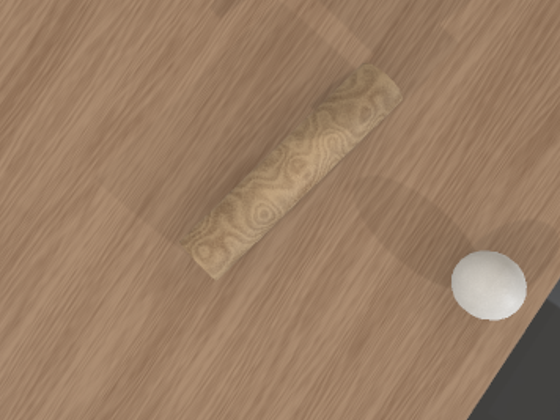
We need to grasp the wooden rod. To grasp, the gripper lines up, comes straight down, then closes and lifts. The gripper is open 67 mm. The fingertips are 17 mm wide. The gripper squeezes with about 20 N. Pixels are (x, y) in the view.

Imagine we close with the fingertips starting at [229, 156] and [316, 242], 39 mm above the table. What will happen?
The fingers miss it, and close on air.
